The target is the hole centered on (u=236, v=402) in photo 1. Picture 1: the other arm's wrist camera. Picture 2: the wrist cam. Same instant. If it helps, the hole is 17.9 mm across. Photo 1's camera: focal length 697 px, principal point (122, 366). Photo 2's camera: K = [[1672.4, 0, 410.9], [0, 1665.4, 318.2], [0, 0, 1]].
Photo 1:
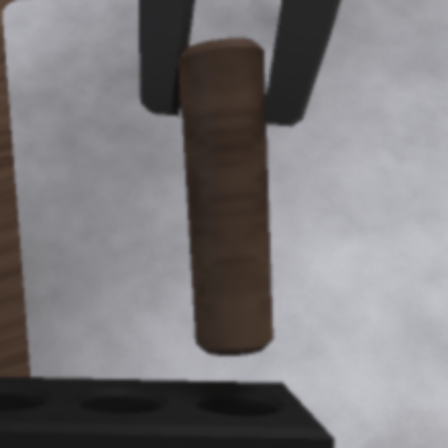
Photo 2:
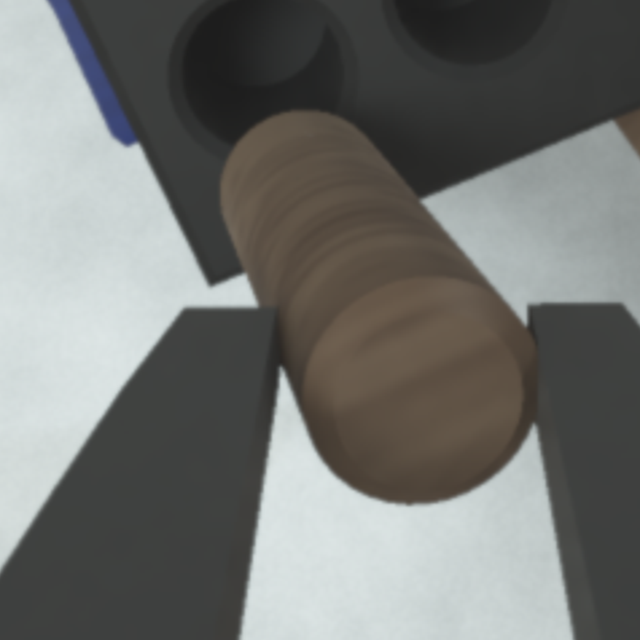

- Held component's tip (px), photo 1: (234, 349)
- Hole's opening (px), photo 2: (263, 77)
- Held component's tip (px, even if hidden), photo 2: (301, 188)
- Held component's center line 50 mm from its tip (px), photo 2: (391, 338)
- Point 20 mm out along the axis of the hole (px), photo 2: (270, 126)
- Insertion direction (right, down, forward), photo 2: [-0.12, -0.37, 0.92]
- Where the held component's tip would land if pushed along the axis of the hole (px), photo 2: (296, 162)
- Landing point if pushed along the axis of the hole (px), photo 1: (232, 390)
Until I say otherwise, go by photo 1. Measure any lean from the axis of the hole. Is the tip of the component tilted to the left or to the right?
The tip is tilted to the right.
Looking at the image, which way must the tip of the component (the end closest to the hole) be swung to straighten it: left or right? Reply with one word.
left
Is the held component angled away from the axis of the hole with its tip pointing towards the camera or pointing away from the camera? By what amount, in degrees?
Away, 2 degrees
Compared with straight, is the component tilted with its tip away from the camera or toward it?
It's tilted with its tip away from the camera.
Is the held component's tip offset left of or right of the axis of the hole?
Left
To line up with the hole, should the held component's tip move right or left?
Right
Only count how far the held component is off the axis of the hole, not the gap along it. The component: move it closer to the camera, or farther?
Closer
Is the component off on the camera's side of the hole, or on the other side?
the other side
